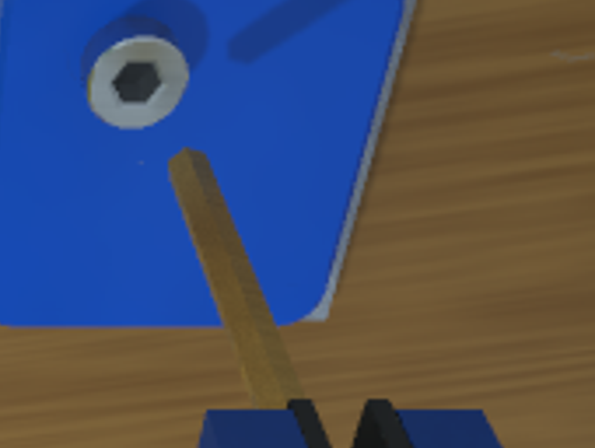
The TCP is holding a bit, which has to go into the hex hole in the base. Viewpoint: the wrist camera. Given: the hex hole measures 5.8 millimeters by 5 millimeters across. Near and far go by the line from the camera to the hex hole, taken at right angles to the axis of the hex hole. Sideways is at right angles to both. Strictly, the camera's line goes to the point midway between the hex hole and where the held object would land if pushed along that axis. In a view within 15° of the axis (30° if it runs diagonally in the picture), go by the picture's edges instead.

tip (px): (186, 164)
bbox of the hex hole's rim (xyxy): [114, 65, 161, 105]
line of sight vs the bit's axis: 32°
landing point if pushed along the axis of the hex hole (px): (171, 125)
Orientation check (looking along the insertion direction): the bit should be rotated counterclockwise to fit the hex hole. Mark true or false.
True
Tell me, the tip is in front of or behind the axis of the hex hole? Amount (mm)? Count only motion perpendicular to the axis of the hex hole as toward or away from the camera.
7 mm behind
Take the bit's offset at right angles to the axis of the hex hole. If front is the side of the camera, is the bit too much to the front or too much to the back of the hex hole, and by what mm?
Too much to the back, 7 mm.
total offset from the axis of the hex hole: 7 mm
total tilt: 0°
